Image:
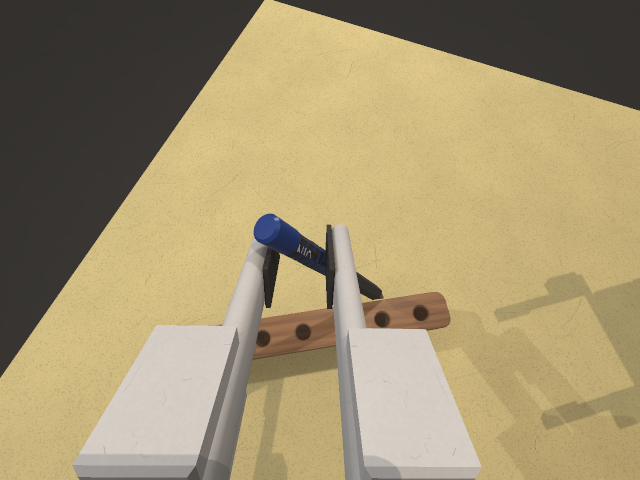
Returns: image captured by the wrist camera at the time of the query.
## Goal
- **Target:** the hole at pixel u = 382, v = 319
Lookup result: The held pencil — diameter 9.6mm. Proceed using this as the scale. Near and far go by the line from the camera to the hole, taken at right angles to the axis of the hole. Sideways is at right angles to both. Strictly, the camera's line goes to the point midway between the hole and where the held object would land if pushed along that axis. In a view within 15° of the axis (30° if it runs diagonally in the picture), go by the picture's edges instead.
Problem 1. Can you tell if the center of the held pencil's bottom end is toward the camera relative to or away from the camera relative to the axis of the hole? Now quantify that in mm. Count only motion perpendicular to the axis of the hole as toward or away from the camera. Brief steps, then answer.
Leading end at (383, 297), hole at (382, 319)
Gap along the axis ≈ 4.3 mm
Pushed straight in, it lands at (381, 298)
Its miss has a component of 10.5 px away from the camera
Scale that way ≈ 1.35 px/mm
Offset = 10.5 / 1.35 = 7.8 mm
Answer: 7.8 mm away

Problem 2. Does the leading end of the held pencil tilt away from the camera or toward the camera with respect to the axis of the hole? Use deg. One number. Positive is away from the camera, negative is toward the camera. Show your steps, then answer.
Leading end at (383, 297)
50 mm back along its center line: (362, 285)
If it were straight, that would be at (403, 282)
The difference has a component of 33.4 px toward the camera
At about 1.7 px/mm, that's 33.4 / 1.7 = 19.6 mm
Its rear end leans asin(19.6 / 50) = 23° that way, so its leading end points away from the camera
Answer: 23
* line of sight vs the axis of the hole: 14 degrees
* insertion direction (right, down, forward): [-0.03, 0.35, 0.94]
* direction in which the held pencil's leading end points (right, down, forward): [0.42, 0.30, 0.86]
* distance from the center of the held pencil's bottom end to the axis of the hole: 14.7 mm
